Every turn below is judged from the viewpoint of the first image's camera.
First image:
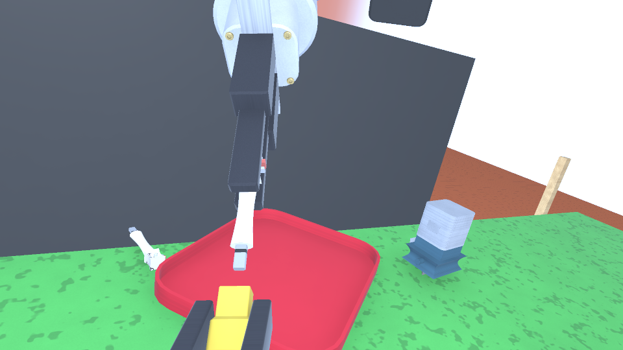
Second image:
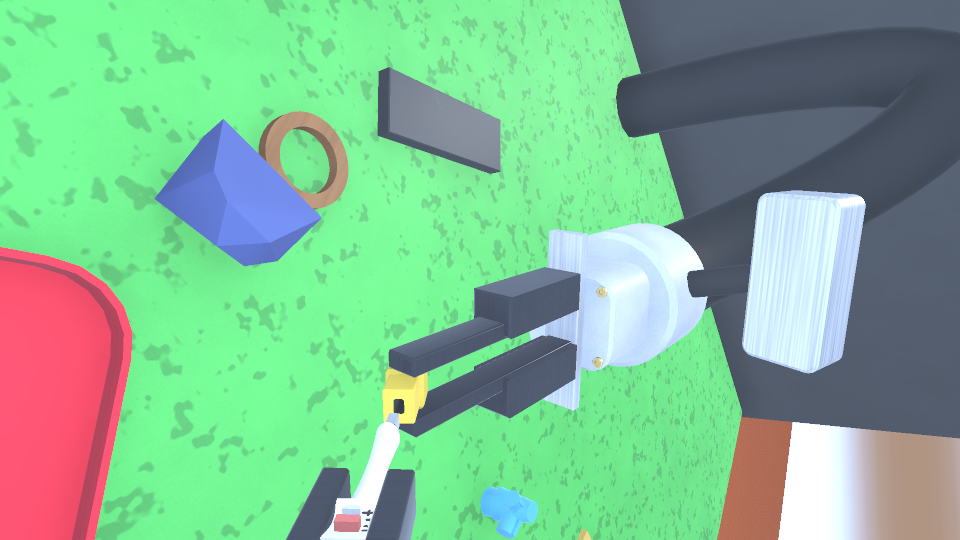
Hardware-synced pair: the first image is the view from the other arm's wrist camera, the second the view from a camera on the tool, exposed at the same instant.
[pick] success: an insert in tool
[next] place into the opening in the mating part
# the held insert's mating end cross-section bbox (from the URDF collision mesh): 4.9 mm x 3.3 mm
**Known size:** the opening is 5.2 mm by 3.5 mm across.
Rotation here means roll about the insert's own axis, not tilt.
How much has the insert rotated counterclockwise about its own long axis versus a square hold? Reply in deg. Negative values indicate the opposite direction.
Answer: 0
